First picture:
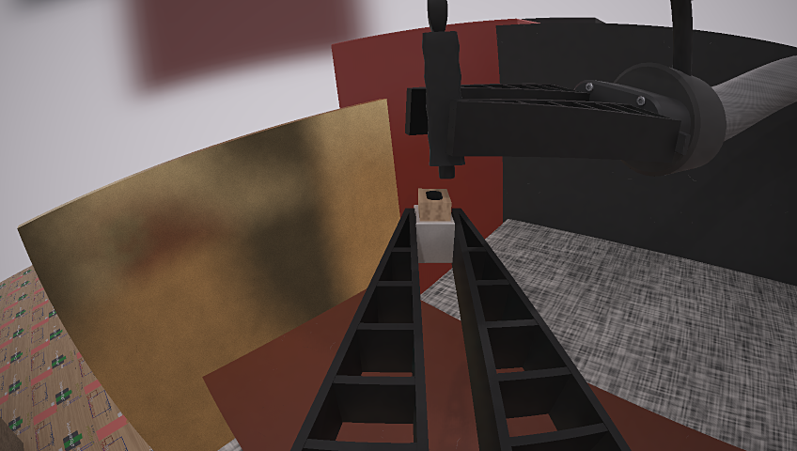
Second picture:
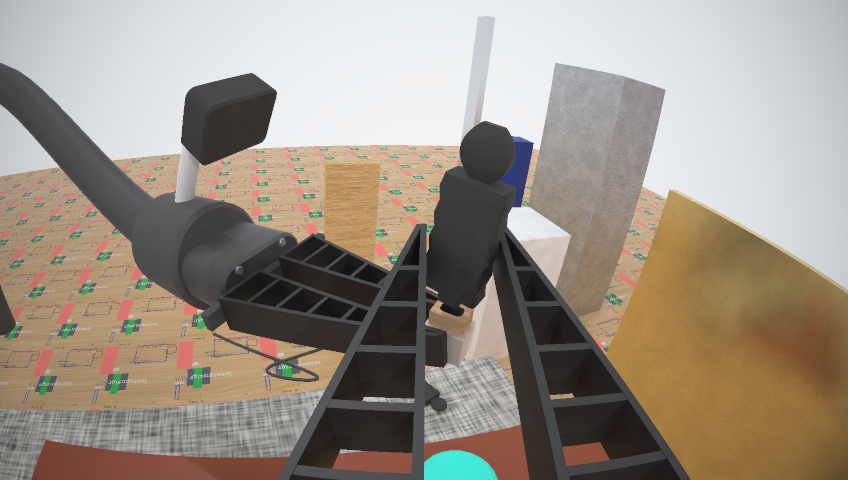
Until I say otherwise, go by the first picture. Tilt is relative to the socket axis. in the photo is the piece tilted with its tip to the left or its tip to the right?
right
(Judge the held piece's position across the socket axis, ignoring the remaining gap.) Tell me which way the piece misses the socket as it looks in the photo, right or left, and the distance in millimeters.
Right, 4 millimeters
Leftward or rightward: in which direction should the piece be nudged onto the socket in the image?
Leftward
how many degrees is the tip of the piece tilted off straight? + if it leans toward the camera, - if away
+4°
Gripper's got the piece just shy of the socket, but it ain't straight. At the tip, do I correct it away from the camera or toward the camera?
Away
